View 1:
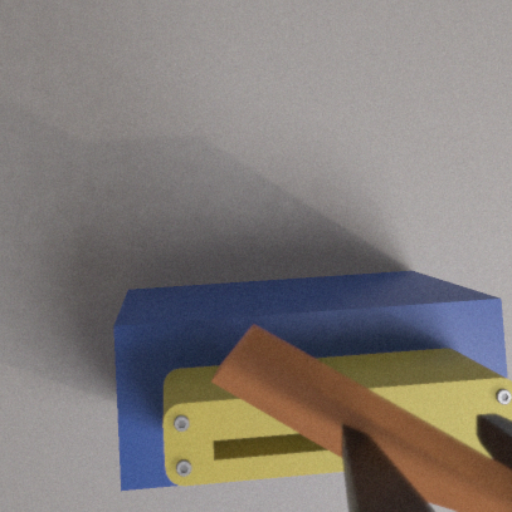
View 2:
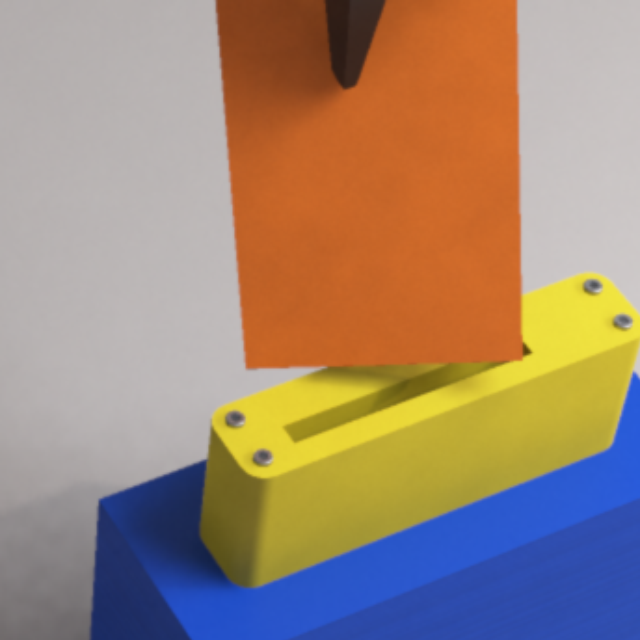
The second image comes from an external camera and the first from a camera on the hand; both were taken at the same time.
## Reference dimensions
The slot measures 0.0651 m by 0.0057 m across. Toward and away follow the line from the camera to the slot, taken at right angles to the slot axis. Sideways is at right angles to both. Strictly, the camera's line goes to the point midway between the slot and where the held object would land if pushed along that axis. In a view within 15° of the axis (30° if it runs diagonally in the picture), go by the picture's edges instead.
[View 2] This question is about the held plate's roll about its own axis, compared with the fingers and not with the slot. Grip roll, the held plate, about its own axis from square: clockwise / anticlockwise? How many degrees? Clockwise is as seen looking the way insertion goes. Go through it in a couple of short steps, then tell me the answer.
Across its leading end, its midline runs from (246, 364) to (522, 356)
Square in the fingers, that would run from (262, 402) to (500, 320)
So it's rolled about 32° clockwise
Answer: clockwise, 32°
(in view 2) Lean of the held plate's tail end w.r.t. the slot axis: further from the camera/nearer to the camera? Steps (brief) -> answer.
Leading end at (383, 360)
50 mm back along its center line: (373, 167)
If it were straight, that would be at (410, 205)
The difference has a component of 38.9 px further from the camera
At about 3.15 px/mm, that's 38.9 / 3.15 = 12.3 mm
Its tail end leans asin(12.3 / 50) = 14° that way, so its leading end points nearer to the camera
Answer: further
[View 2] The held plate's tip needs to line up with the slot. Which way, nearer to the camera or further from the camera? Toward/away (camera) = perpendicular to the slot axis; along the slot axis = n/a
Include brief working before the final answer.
View 2: leading end at (383, 360), slot at (409, 389)
View 1: leading end at (309, 430), slot at (321, 441)
Let g be the gap along the axis, d the offset away from view 2's camera, and s the offset to the right in view 2
s ≈ -7.1 mm
In view 2 it looks 5.4 mm out along the axis: 0.68 g + 0.73 d + 0.01 s = 5.4
In view 1 it looks -1.3 mm across the axis (right is positive): 0.93 d + 0.38 s = -1.3
Solving: g = 6.4 mm, d = 1.5 mm
Answer: nearer
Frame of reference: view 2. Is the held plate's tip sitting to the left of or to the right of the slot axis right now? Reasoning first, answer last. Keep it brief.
Leading end at (383, 360), slot at (409, 389)
Gap along the axis ≈ 6.4 mm
Pushed straight in, it lands at (380, 379)
Its miss has a component of 30.6 px to the left
Scale that way ≈ 4.32 px/mm
Offset = 30.6 / 4.32 = 7.1 mm
Answer: left
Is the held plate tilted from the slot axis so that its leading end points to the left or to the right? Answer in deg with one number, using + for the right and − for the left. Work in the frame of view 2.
11
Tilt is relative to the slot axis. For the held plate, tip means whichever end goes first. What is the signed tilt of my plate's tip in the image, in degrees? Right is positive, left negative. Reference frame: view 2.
11°
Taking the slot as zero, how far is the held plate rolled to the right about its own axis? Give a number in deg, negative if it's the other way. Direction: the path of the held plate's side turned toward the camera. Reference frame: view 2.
-33
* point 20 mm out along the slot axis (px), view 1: (338, 467)
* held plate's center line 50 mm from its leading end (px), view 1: (351, 432)
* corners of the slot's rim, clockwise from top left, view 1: (213, 440), (426, 422), (427, 441), (214, 460)
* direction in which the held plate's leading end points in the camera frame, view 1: [-0.06, 0.38, 0.92]
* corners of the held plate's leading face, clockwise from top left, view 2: (246, 360), (522, 352), (522, 361), (245, 369)
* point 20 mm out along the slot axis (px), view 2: (420, 330)
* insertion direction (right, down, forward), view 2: [-0.03, 0.63, 0.78]
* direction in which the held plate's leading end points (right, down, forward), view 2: [0.10, 0.82, 0.56]
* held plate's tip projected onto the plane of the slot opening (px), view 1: (305, 423)
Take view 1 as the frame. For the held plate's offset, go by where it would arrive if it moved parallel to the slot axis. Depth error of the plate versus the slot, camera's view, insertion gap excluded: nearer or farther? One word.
nearer
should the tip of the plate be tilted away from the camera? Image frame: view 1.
no
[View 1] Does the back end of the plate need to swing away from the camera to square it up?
Yes
